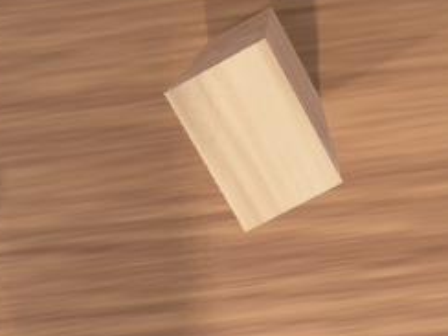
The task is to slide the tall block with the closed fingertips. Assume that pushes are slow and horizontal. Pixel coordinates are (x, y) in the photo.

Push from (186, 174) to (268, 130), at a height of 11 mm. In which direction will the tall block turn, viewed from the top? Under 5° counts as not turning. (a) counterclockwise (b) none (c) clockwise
a
